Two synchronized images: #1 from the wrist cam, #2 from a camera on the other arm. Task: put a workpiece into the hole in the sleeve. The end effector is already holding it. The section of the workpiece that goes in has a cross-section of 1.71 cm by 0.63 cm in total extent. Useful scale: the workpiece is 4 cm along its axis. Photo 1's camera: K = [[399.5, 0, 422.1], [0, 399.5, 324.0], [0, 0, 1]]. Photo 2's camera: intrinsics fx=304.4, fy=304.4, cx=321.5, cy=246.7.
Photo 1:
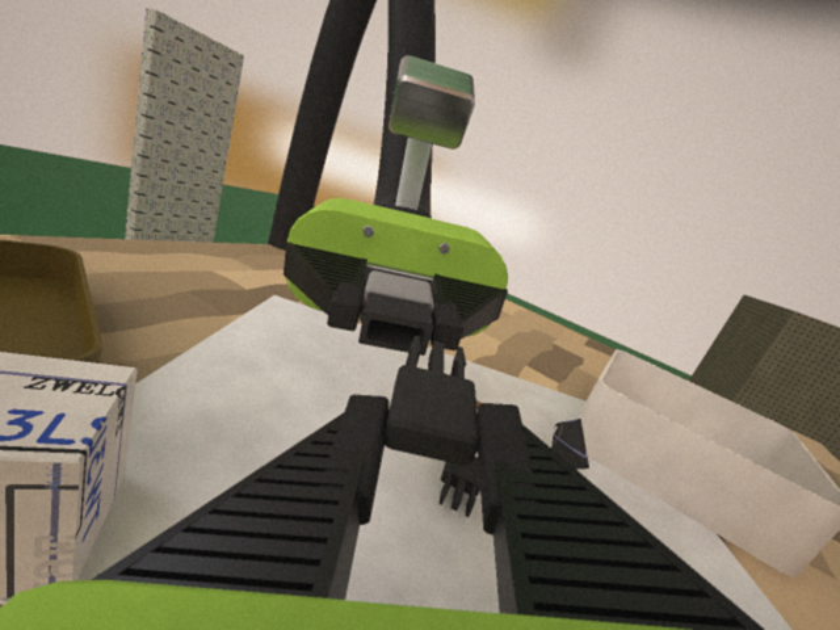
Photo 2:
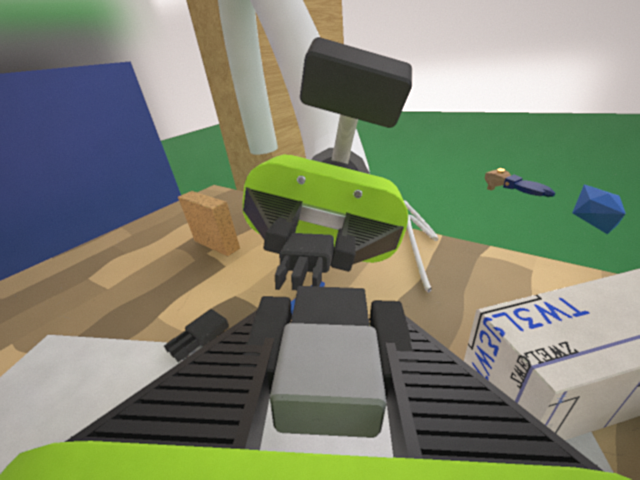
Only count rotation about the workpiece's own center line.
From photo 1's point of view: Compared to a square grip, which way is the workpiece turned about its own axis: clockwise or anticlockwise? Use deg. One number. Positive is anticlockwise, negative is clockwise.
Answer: -12
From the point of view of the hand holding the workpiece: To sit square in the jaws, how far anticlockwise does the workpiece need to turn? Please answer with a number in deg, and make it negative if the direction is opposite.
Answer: 12
